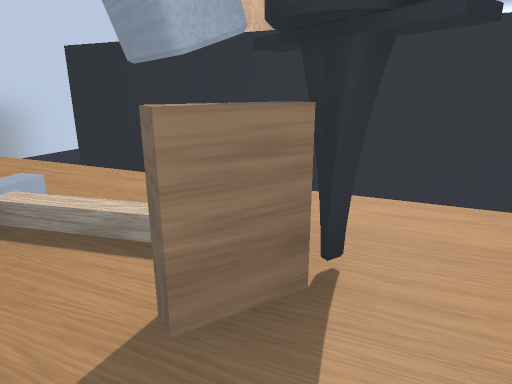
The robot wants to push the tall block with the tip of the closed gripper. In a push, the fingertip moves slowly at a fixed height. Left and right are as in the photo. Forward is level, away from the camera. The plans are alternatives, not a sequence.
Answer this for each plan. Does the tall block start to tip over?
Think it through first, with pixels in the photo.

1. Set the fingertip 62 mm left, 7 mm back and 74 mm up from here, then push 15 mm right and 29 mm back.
Center of mass: (235, 209)
Path: (206, 115) to (236, 121)
The push is 79 mm up, and the edge of the base is 8 mm past the center of mass.
Tipping takes table friction over about 0.1, and most tables have more.
Answer: Yes

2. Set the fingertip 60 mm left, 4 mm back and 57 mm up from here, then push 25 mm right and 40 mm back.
Center of mass: (235, 209)
Path: (213, 150) to (268, 167)
The push is 63 mm up, and the edge of the base is 8 mm past the center of mass.
Tipping takes table friction over about 0.1, and most tables have more.
Answer: Yes
